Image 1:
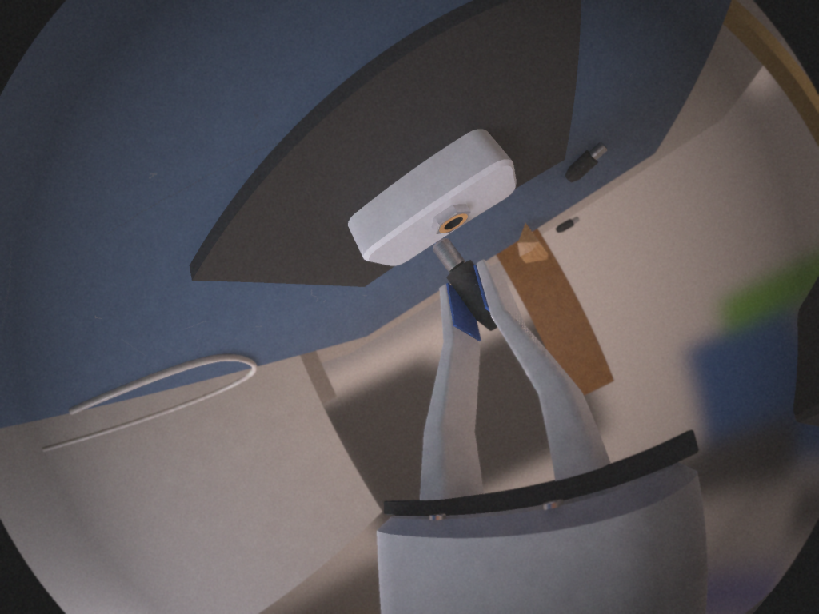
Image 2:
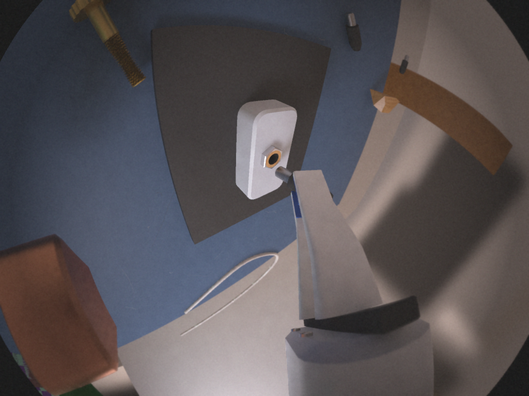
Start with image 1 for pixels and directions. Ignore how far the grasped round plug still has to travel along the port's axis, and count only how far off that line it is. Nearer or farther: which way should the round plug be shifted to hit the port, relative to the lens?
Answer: Nearer
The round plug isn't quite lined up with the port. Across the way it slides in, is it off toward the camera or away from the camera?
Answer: away
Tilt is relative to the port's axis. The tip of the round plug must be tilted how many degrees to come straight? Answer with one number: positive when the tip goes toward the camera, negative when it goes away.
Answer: -5°
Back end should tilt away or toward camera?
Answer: toward
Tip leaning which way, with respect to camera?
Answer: Toward the camera.
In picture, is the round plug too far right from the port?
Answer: No
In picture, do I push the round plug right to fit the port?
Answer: Yes
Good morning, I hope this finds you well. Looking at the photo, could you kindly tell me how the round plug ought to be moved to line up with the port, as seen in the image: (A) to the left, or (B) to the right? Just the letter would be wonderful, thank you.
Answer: B
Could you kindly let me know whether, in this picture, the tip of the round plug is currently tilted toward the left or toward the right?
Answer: The tip is tilted toward the left.
